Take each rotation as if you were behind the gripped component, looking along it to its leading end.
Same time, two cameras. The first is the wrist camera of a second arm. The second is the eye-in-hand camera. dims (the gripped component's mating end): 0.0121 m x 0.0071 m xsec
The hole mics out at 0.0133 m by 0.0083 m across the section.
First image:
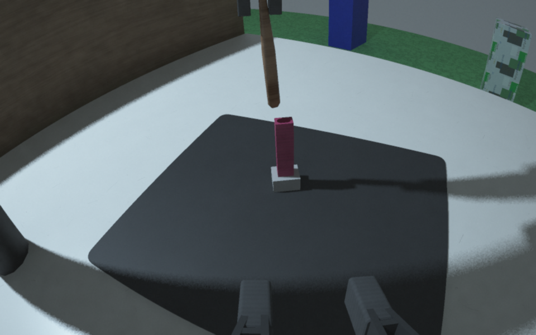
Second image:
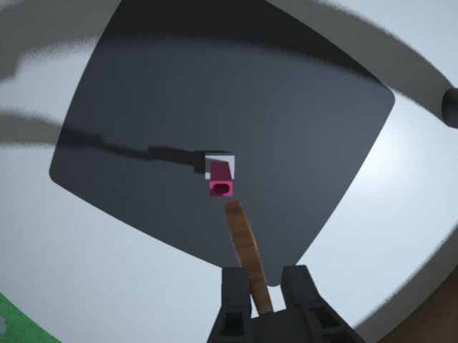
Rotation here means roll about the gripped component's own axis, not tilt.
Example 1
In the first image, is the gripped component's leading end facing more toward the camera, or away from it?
away
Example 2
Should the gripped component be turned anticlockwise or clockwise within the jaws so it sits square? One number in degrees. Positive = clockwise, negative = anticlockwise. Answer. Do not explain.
14
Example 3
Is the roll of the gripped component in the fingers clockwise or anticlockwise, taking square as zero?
anticlockwise
